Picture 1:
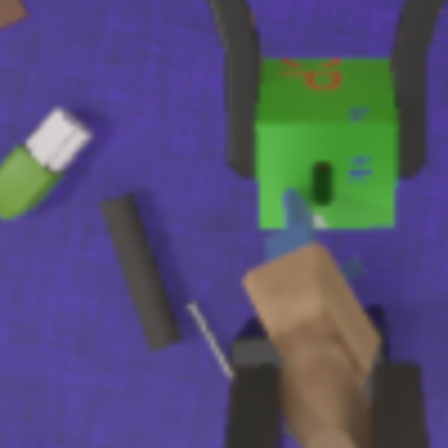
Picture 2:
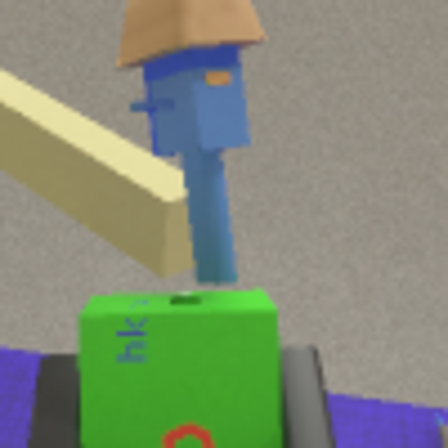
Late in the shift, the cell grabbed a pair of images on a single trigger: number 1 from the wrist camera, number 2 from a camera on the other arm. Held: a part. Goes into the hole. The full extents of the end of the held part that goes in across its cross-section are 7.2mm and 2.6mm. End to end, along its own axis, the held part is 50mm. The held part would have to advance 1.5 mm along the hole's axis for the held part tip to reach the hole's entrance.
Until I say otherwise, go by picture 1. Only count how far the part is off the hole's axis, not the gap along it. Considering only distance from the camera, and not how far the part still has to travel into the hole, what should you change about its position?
Move it closer to the camera
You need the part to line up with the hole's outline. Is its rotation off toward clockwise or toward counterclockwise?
It's off toward counterclockwise.
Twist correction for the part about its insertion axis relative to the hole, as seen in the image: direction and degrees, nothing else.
clockwise 25°
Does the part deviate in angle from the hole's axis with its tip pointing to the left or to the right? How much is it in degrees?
Left, 6°
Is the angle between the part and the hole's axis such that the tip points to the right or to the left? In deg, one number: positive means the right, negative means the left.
-6
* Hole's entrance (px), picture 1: (322, 183)
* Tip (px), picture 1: (297, 206)
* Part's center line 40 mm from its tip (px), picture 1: (324, 389)
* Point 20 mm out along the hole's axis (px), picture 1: (322, 262)
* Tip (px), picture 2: (216, 282)
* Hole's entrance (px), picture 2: (184, 300)
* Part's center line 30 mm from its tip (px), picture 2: (183, 15)
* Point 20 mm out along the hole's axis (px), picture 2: (180, 116)
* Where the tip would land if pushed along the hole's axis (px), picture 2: (217, 295)
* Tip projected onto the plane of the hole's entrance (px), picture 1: (297, 201)
